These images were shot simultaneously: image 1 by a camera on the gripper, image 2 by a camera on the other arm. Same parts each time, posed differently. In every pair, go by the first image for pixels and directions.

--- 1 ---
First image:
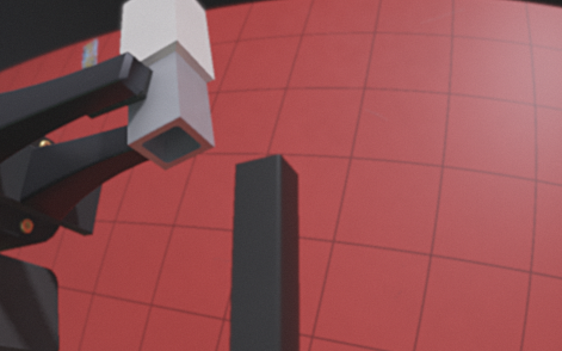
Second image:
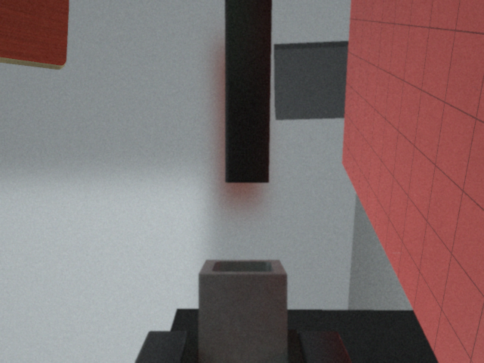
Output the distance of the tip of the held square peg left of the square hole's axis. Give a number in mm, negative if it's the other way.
-17.7
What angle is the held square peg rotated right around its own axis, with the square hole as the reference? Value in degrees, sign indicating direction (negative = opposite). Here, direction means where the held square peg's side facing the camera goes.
-1
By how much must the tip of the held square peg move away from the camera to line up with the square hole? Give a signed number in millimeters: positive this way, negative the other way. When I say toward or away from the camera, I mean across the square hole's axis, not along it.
7.7
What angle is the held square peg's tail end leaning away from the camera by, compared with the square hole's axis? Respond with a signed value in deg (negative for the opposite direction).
5
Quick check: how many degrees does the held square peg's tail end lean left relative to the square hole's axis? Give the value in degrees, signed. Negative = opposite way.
10

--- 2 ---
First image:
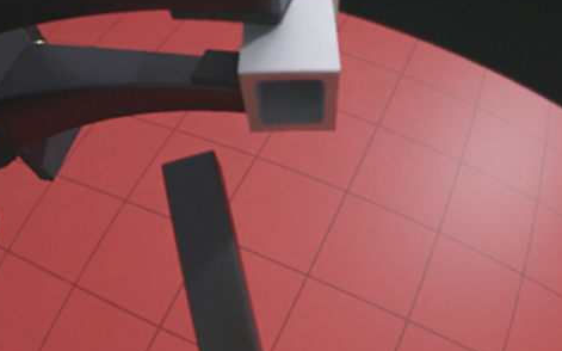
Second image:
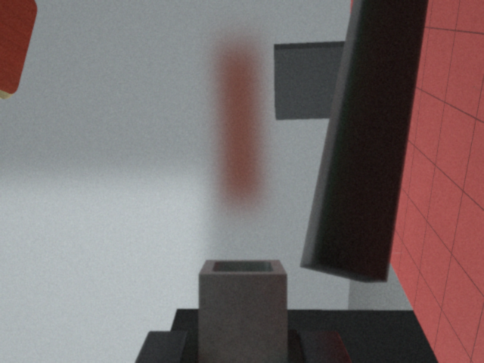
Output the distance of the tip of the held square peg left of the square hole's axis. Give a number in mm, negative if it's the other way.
14.4
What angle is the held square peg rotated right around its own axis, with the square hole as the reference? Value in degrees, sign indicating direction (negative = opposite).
0
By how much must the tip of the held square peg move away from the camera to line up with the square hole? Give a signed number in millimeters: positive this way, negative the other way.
-14.9
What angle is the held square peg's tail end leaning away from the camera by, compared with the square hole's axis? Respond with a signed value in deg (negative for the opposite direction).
11
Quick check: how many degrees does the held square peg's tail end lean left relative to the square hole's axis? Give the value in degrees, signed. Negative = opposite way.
-15

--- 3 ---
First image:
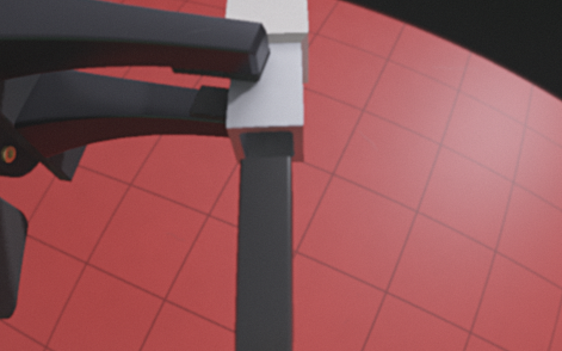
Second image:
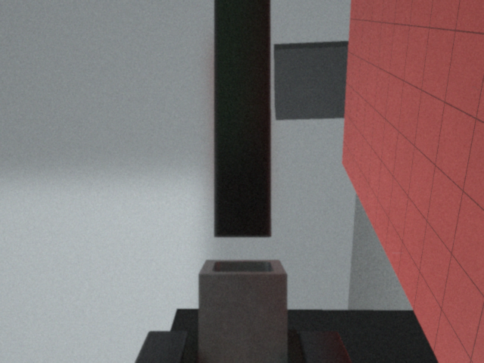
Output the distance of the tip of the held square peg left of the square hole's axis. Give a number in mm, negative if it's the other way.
0.0
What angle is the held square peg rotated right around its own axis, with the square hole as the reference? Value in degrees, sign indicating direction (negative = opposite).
0
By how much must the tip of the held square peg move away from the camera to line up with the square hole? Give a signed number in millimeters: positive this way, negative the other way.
0.0
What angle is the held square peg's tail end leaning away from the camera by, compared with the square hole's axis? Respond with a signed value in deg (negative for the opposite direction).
0
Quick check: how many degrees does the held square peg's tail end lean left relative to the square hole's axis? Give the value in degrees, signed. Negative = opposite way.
0

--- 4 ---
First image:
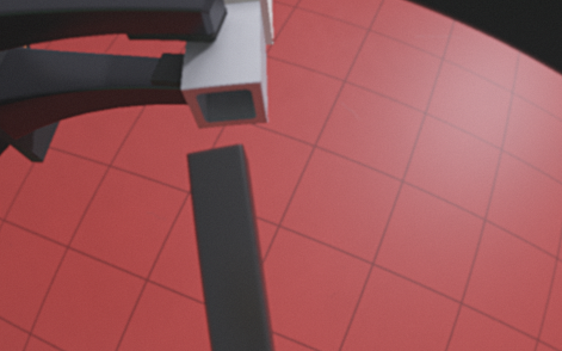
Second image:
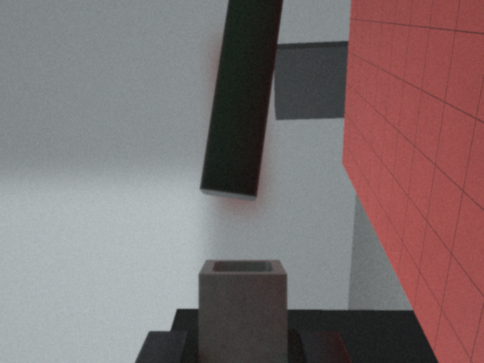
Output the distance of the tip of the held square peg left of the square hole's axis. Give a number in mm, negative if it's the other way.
1.2
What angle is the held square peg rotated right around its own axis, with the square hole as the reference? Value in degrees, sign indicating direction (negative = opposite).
0
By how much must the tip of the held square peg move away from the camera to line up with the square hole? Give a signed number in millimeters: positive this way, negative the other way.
2.1
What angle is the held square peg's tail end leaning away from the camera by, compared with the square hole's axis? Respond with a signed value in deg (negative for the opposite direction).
7
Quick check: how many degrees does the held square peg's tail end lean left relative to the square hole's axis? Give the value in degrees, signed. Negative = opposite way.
-7

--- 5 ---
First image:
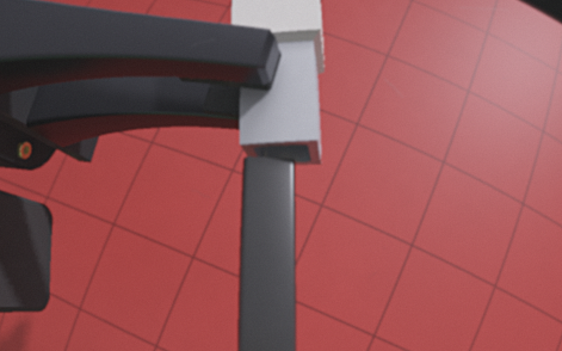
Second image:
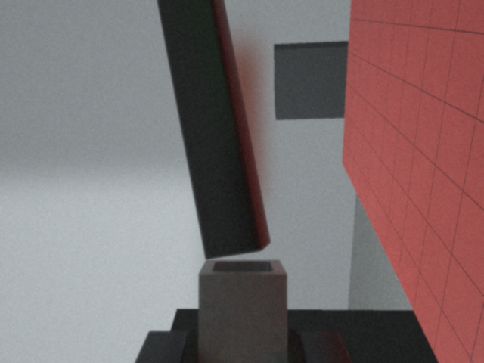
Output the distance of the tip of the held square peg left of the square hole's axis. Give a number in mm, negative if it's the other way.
2.9
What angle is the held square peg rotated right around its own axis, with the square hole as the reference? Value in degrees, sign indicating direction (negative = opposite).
14
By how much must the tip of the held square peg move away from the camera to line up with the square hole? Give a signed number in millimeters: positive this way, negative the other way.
0.1
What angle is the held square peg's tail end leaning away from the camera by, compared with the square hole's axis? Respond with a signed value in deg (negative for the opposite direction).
-11
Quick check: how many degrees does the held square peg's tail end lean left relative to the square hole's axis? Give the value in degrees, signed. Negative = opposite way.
1

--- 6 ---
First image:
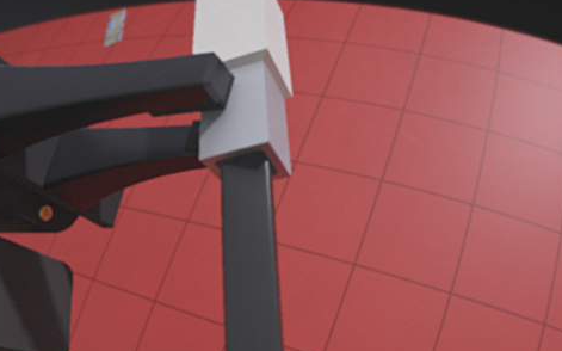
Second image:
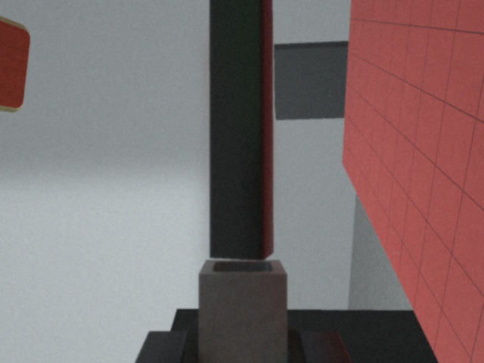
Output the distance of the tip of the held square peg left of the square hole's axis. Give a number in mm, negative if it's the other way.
0.0
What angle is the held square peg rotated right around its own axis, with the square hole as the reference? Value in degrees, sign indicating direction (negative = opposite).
15
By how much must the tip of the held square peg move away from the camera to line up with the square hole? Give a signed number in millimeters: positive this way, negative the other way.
0.0
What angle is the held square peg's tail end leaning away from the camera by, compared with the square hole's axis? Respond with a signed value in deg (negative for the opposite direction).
0
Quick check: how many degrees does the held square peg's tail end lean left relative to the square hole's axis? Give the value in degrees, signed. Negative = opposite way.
0
